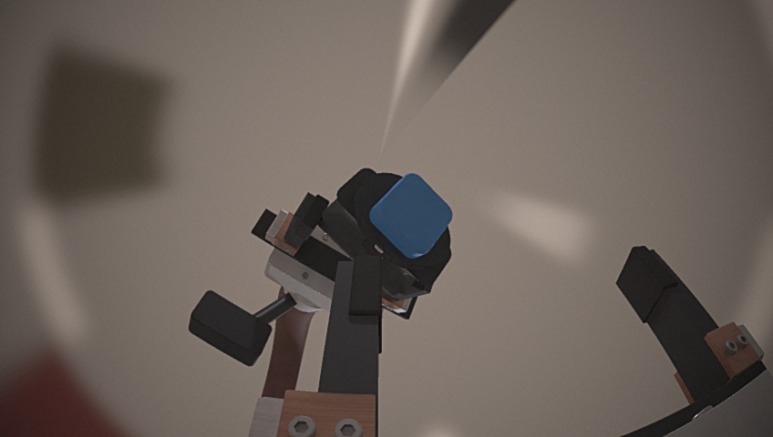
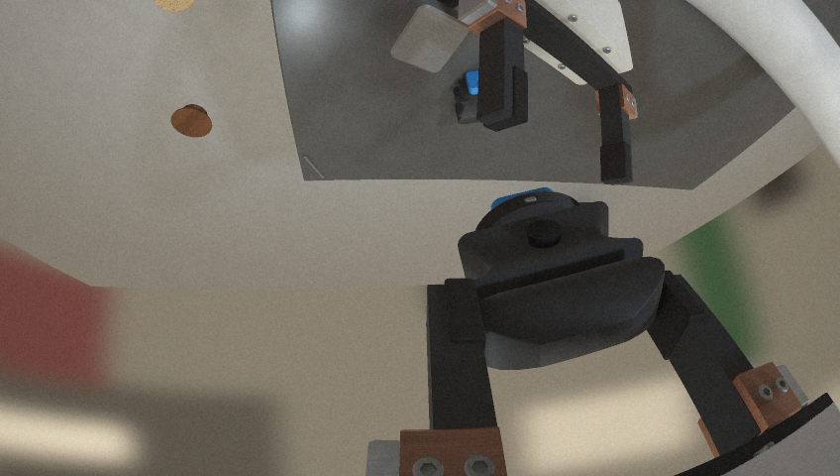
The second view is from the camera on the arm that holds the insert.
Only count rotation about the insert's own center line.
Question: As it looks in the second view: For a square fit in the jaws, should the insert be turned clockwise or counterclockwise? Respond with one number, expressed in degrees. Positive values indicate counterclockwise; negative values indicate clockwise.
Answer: -15
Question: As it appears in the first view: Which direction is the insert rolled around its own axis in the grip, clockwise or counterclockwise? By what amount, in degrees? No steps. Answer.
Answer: Clockwise, 15°
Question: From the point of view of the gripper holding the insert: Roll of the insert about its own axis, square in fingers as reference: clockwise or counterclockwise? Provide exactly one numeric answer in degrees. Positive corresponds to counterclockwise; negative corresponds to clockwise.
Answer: +15
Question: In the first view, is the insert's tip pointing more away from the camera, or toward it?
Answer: Toward
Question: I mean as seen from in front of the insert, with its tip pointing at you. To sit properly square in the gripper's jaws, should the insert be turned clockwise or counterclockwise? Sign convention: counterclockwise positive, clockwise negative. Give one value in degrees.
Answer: +15
